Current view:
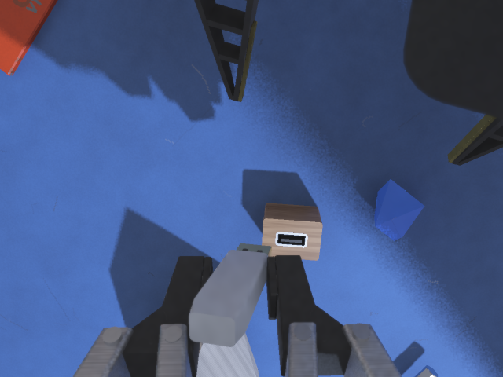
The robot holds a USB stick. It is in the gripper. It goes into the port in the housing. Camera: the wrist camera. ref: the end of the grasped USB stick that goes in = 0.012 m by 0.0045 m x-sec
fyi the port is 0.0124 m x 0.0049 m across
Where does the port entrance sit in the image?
(291,239)
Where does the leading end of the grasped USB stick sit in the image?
(255,250)
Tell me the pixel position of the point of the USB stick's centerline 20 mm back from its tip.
(242,274)
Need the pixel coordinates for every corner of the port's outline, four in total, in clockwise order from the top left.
(278,233), (305,235), (304,245), (277,243)
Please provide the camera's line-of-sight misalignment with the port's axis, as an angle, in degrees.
25.2
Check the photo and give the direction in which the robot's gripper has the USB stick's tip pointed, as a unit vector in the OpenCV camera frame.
[0.21, -0.23, 0.95]
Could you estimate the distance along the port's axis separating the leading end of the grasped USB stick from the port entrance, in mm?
29.5
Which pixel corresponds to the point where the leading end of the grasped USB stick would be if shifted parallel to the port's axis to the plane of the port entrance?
(260,219)
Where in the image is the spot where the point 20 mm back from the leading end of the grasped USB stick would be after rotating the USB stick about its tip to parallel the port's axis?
(251,278)
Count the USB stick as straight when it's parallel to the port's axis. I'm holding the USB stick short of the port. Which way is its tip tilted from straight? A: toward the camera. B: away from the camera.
B
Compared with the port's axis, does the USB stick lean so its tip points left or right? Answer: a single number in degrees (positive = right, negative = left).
8.6
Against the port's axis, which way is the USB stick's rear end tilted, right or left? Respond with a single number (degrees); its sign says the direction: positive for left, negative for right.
8.6
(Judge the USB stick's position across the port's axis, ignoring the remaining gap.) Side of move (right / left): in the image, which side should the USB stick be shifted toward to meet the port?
Right
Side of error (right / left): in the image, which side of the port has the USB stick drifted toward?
Left
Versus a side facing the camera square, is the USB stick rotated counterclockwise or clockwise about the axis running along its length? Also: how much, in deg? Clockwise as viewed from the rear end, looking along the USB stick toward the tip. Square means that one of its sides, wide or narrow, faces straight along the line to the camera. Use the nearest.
25.9° counterclockwise
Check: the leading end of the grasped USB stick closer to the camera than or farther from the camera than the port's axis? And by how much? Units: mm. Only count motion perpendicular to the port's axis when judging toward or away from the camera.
8.9 mm closer
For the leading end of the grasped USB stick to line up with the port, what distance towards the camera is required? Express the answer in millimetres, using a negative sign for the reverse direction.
-8.9
